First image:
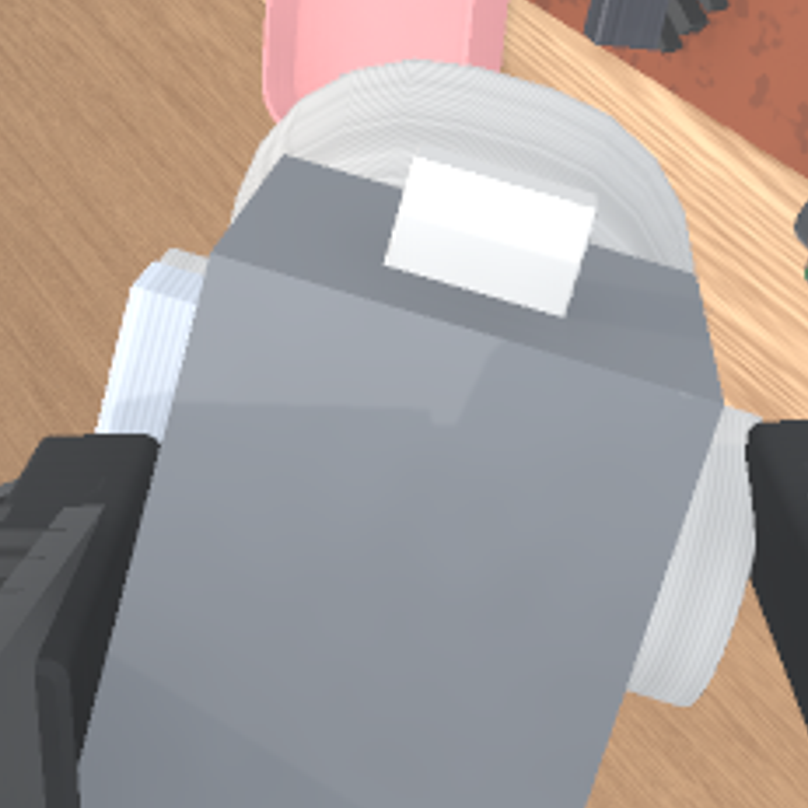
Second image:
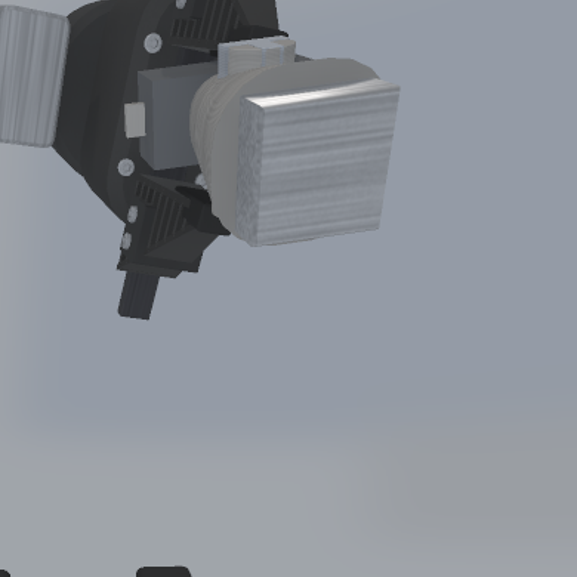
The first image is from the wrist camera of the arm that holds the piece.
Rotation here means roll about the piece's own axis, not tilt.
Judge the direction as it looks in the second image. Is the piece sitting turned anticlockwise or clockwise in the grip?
Anticlockwise
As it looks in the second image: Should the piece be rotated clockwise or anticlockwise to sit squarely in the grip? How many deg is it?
17° clockwise
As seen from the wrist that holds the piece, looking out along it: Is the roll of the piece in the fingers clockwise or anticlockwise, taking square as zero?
Clockwise
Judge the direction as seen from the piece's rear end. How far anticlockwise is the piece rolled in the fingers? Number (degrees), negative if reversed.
-17
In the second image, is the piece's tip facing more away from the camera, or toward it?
Toward
